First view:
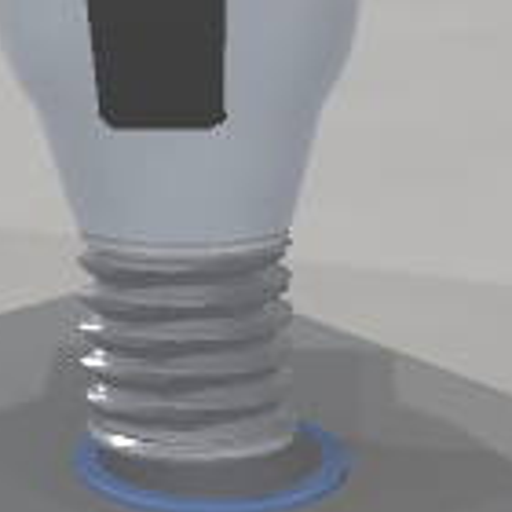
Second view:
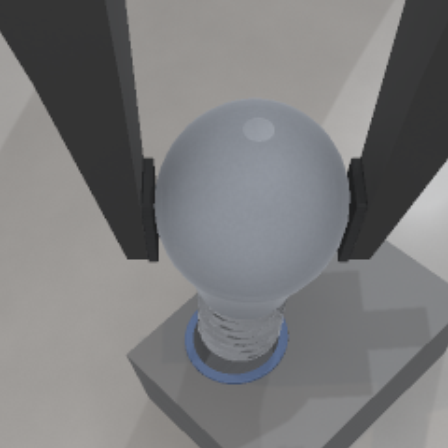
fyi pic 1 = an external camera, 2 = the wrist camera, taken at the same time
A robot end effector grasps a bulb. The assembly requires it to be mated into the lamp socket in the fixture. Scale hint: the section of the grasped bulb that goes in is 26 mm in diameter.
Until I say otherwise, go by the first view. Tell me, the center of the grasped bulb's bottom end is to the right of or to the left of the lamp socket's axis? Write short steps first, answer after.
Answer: Leading end at [191, 436], lamp socket at [209, 453]
Gap along the axis ≈ 1.6 mm
Pushed straight in, it lands at [192, 449]
Its miss has a component of 16.9 px to the left
Scale that way ≈ 8.43 px/mm
Offset = 16.9 / 8.43 = 2.0 mm
So: Left
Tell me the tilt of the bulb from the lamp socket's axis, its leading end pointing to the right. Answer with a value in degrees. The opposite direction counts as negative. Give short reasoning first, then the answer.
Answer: Leading end at [191, 436]
30 mm back along its center line: [181, 189]
If it were straight, that would be at [179, 196]
The difference has a component of 1.8 px to the right
At about 8.45 px/mm, that's 1.8 / 8.45 = 0.2 mm
Its back end leans asin(0.2 / 30) = 0° that way
So: 0
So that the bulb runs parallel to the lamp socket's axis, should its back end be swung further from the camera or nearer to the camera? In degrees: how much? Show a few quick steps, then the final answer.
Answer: If it were straight, the bulb would be seen about 68° from end-on
It's seen about 75° from end-on
Its back end leans 75 - 68 = 7° further from the camera, so its leading end points nearer to the camera
So: Nearer, 7 degrees
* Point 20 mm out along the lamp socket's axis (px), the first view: [201, 293]
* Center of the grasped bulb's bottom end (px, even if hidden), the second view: [238, 326]
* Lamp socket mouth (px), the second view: [235, 335]
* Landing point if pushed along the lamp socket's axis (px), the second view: [239, 329]
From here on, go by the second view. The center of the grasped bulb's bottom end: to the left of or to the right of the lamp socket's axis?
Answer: Right
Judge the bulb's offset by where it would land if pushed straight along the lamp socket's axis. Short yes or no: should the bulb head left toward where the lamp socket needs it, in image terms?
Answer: Yes
